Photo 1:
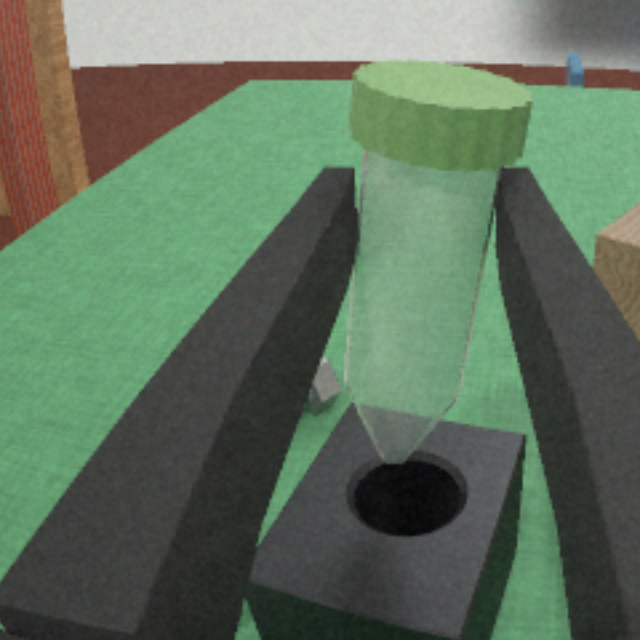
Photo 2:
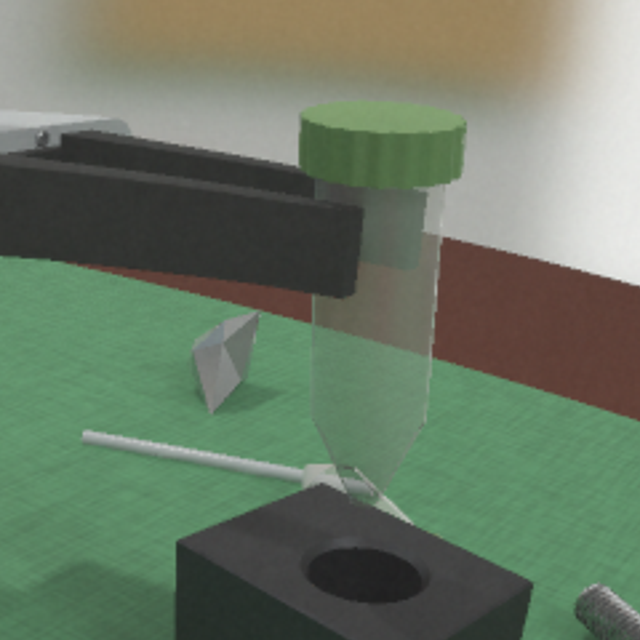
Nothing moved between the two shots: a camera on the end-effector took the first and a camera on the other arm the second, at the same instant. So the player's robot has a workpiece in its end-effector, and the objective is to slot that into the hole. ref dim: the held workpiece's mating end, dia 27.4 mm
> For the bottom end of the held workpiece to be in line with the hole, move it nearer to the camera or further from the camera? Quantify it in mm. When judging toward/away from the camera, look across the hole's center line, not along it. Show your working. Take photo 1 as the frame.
Photo 1: tip at (393, 454), hole at (406, 491)
Photo 2: tip at (364, 500), hole at (365, 568)
Let g be the gap along the axis, d the offset away from photo 1's camera, and s the offset to the right in photo 1
s ≈ -2.9 mm
In photo 1 it looks 9.4 mm out along the axis: 0.69 g + 0.73 d + 0.01 s = 9.4
In photo 2 it looks 16.8 mm out along the axis: 0.87 g - 0.13 d - 0.48 s = 16.8
Solving: g = 17.2 mm, d = -3.4 mm
=> Further, 3.4 mm

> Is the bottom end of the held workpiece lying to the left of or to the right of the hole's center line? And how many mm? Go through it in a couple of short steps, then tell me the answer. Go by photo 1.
Tip at (393, 454), hole at (406, 491)
Gap along the axis ≈ 17.2 mm
Pushed straight in, it lands at (396, 500)
Its miss has a component of 10.7 px to the left
Scale that way ≈ 3.71 px/mm
Offset = 10.7 / 3.71 = 2.9 mm
=> Left, 2.9 mm

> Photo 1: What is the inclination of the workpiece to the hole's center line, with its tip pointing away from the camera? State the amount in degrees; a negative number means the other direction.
1

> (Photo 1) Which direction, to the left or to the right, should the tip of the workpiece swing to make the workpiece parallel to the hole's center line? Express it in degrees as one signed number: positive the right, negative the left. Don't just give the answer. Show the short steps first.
Tip at (393, 454)
50 mm back along its center line: (415, 288)
If it were straight, that would be at (382, 285)
The difference has a component of 32.5 px to the right
At about 4.66 px/mm, that's 32.5 / 4.66 = 7.0 mm
Its tail end leans asin(7.0 / 50) = 8° that way, so its tip points to the left
=> 8

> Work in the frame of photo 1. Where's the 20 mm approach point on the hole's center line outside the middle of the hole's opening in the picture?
(403, 437)

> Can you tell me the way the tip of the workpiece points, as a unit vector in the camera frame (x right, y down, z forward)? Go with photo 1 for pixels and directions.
[-0.14, 0.90, 0.41]

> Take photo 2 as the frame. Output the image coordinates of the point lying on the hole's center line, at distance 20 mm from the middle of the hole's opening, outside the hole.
(374, 497)

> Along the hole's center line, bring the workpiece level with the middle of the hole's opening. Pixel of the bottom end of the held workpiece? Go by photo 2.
(357, 560)
